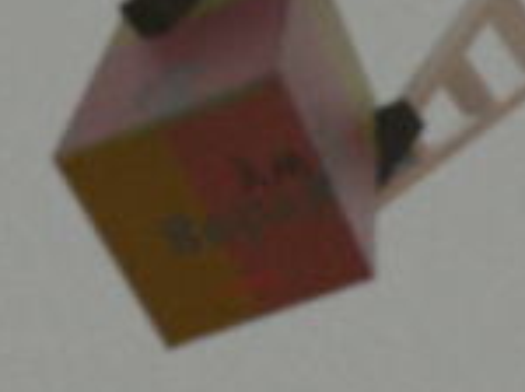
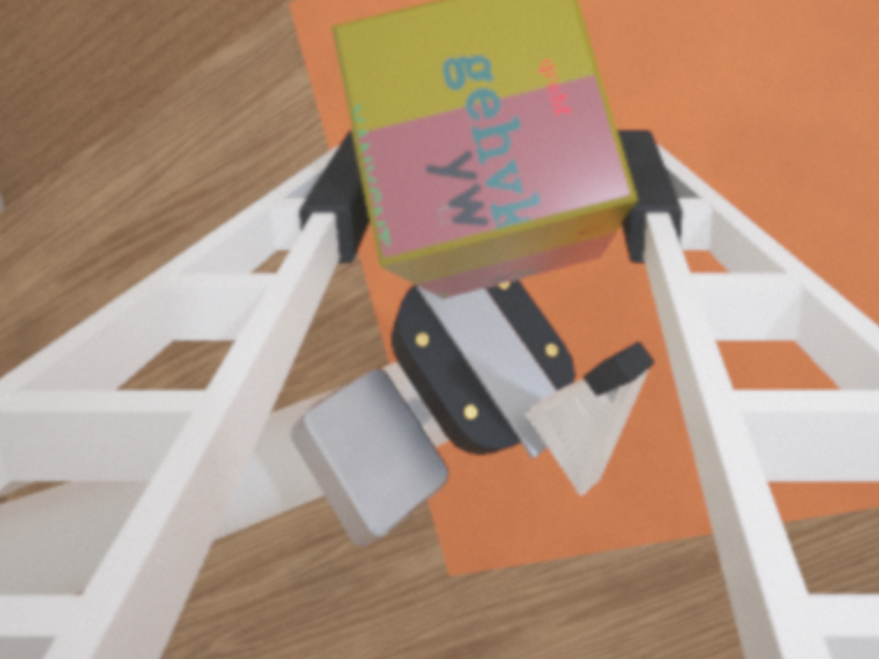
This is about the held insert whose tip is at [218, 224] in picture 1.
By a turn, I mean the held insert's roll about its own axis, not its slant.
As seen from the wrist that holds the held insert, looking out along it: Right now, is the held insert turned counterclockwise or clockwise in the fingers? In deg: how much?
counterclockwise, 14°
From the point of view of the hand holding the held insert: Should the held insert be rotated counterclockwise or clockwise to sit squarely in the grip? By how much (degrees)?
clockwise, 14°
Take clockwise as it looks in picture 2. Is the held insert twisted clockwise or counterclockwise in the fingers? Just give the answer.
counterclockwise
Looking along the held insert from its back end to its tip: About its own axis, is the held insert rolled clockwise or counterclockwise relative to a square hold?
counterclockwise
